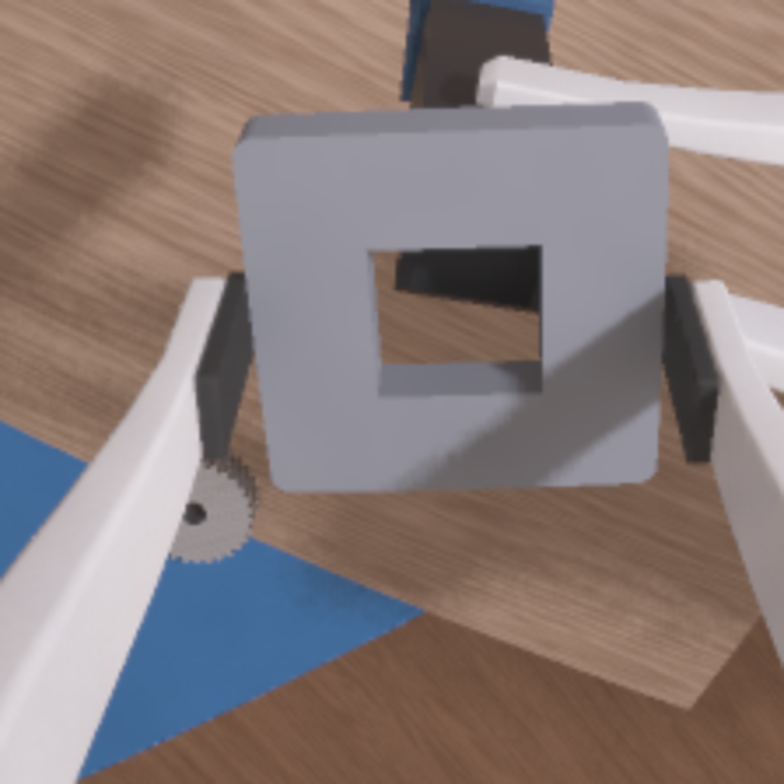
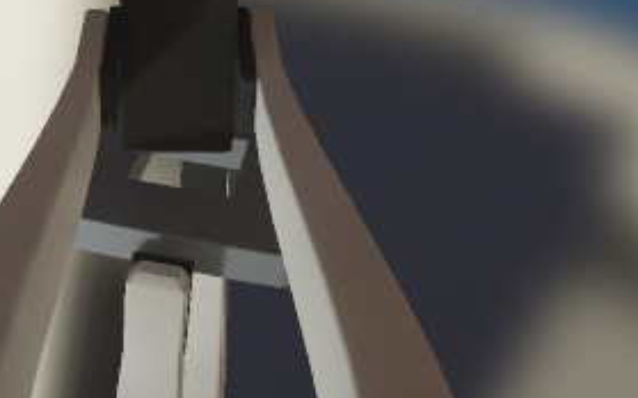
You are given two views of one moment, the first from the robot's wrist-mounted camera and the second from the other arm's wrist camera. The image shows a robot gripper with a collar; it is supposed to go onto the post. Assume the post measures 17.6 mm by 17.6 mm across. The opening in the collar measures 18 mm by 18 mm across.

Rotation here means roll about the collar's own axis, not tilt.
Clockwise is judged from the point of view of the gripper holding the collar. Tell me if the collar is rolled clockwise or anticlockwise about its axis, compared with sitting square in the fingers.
Anticlockwise
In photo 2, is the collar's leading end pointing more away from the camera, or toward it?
Toward
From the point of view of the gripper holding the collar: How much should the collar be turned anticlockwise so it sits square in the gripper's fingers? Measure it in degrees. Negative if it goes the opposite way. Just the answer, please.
-2
